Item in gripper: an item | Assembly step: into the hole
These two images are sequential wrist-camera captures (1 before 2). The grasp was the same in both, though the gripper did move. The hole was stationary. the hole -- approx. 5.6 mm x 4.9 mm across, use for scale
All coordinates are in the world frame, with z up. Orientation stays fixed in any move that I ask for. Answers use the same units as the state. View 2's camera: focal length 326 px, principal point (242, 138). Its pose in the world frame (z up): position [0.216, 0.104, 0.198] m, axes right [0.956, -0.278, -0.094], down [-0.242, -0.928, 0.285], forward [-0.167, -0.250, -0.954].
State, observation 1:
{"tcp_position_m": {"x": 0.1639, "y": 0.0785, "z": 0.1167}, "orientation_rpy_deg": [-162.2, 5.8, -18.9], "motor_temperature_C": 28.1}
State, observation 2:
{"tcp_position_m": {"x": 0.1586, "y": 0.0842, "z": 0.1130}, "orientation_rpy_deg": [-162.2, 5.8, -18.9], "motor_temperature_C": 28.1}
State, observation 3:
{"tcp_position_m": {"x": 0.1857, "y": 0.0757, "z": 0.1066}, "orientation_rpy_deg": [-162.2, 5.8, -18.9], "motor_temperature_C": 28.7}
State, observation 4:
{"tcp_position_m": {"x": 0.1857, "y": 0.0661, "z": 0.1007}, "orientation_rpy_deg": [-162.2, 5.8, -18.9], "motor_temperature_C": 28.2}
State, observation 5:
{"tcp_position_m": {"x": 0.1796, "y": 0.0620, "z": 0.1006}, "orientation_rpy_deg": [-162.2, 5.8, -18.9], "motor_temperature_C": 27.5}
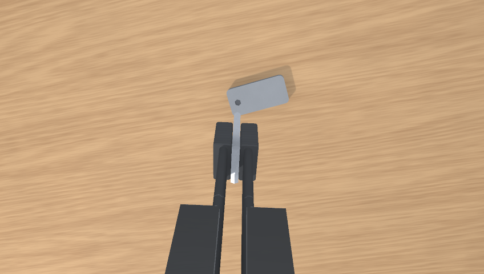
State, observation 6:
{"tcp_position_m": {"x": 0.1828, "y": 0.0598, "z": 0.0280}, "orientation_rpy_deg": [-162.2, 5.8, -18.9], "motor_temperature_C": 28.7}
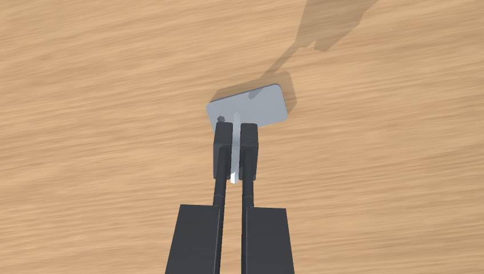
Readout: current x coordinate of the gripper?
0.1828
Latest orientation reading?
[-162.2, 5.8, -18.9]
